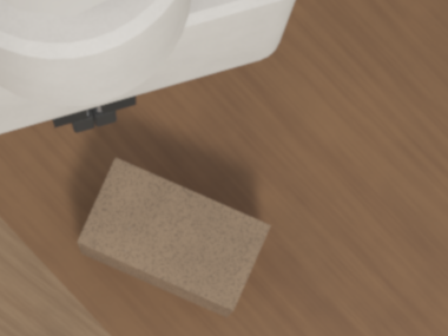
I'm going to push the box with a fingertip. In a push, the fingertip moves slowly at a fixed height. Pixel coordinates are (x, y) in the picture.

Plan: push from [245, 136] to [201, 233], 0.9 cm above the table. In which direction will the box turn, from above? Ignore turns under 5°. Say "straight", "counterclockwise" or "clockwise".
clockwise
